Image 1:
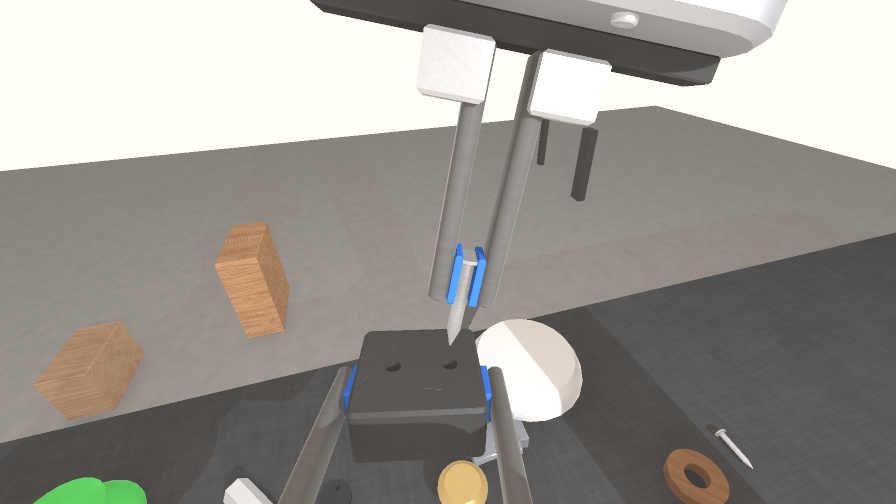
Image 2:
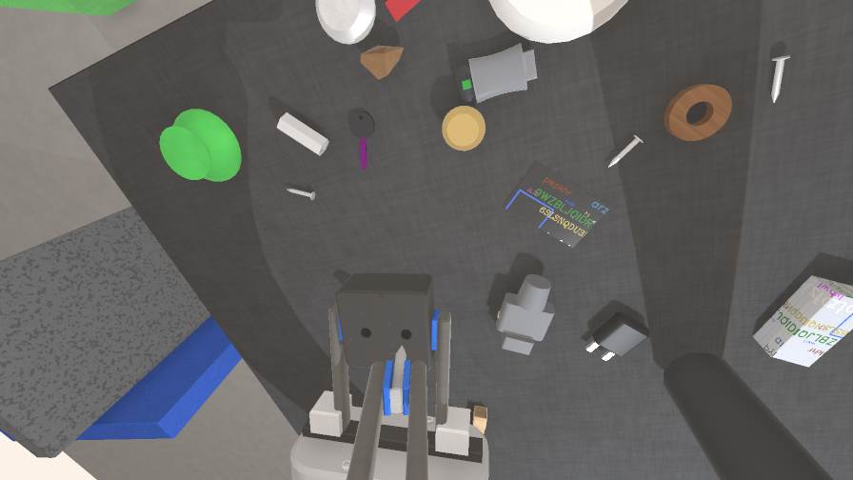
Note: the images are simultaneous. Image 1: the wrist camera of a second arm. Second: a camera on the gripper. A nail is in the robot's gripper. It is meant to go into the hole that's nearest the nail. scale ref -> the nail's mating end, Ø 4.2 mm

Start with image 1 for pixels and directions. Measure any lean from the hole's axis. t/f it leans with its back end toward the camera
false
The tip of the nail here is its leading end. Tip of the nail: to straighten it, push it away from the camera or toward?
Away
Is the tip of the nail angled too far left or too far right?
Too far left
